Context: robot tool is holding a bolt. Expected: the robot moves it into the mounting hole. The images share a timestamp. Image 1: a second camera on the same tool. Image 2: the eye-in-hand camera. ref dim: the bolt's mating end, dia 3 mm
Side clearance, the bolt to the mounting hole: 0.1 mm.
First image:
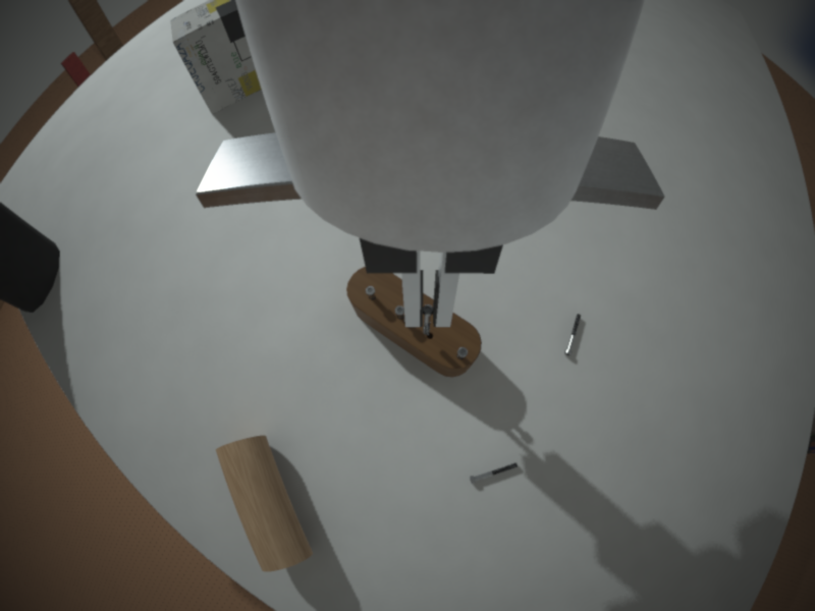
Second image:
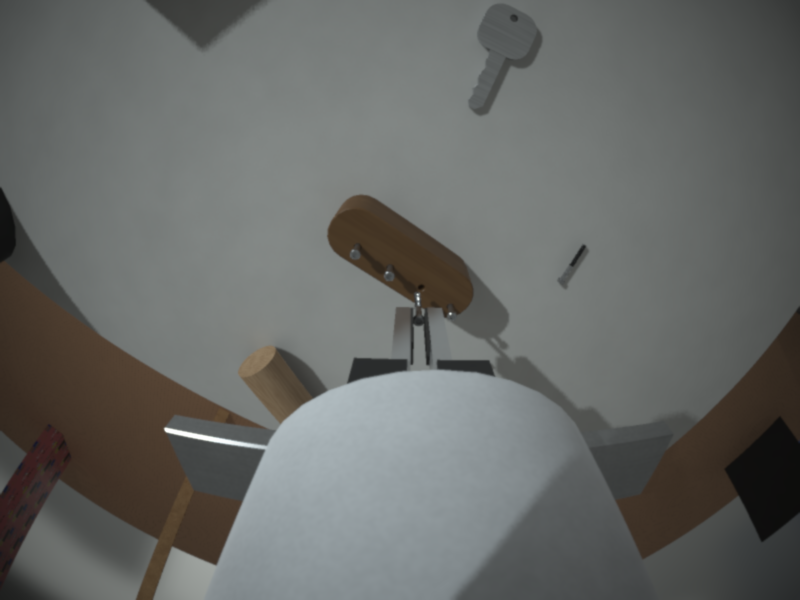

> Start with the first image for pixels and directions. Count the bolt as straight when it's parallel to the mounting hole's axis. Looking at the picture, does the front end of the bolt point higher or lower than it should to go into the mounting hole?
lower
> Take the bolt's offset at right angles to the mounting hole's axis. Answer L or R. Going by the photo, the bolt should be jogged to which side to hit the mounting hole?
R
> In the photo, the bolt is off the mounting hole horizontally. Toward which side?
The left side
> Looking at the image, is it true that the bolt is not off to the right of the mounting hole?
Yes
